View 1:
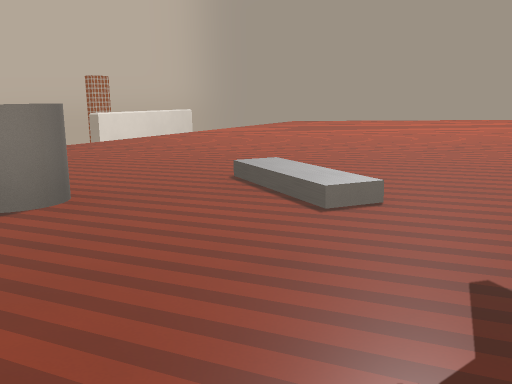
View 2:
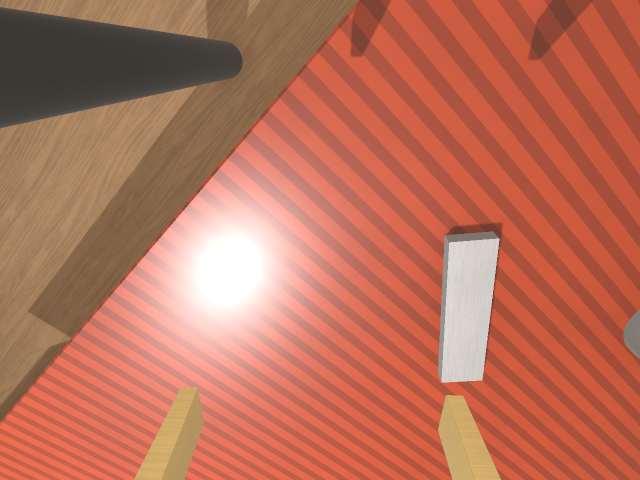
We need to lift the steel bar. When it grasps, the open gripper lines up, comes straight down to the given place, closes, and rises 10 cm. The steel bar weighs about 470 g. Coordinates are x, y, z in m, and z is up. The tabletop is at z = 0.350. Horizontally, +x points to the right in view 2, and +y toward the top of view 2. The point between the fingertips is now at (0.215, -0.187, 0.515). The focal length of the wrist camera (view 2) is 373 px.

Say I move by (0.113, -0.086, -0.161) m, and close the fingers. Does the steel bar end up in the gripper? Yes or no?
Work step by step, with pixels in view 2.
Open fingertips: (408, 319) and (511, 322)
Their height above the table: 0.004 m
Way in: clear.
The fingers overlap it by 0.008 m from their tips.
Width at the pads: 0.037 m
Once gripped, the pads press on it about 5° from head-on.
Weight: about 470 g
Center of mass: (465, 313), 0.009 m horizontally from the middle of where it's gripped
The pads can hold that.
Answer: Yes

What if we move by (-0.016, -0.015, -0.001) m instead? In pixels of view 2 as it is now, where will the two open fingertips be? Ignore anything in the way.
(163, 430) and (391, 437)

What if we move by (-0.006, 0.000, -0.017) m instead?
(199, 369) and (415, 376)
